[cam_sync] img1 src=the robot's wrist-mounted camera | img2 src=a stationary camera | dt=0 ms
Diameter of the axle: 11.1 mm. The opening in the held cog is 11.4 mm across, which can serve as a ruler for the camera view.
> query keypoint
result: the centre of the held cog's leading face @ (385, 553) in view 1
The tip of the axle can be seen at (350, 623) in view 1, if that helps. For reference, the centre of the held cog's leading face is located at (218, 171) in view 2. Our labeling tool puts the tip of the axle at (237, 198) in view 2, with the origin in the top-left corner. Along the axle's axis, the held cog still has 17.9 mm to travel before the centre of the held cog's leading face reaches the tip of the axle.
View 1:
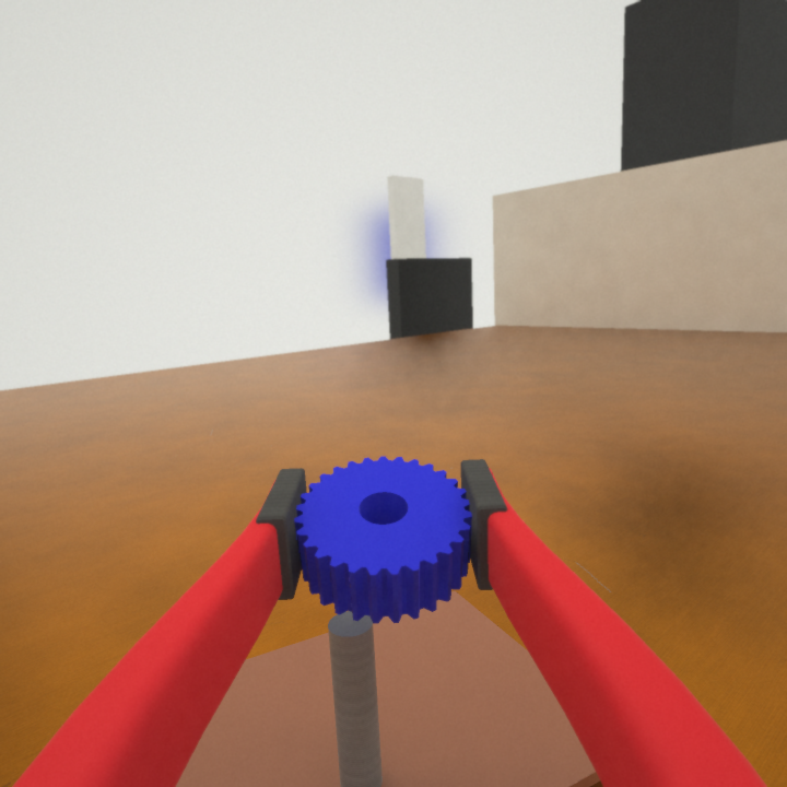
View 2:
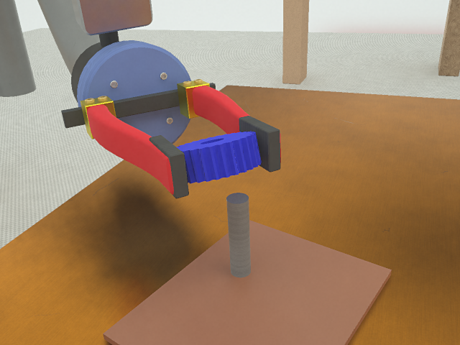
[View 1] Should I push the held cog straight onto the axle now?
Not yet. Swing the held cog's upper end 18.3° farther from the camera, pivoting on its leading end. Move the held cog 9.6 mm left. Then slide it straight on.

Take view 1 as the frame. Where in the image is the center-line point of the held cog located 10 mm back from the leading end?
(384, 522)

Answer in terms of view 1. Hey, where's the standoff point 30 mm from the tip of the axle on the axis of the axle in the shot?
(342, 509)

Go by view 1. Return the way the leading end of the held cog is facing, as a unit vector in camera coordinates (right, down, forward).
[0.02, 0.87, 0.49]

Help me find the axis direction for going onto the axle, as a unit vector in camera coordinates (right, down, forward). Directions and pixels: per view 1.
[0.05, 0.98, 0.19]

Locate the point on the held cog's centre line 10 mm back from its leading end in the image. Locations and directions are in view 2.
(214, 150)

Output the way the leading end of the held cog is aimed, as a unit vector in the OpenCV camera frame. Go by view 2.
[0.21, 0.96, 0.20]

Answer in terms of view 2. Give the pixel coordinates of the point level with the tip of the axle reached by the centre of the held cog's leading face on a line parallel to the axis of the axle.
(220, 203)

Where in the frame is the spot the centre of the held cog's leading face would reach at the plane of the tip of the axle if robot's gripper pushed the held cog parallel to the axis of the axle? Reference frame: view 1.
(389, 620)

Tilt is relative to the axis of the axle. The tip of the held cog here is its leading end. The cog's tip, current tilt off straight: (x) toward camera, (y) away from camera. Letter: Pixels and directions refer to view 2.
x

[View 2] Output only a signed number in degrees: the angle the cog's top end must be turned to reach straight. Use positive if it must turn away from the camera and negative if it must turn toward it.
-16.1
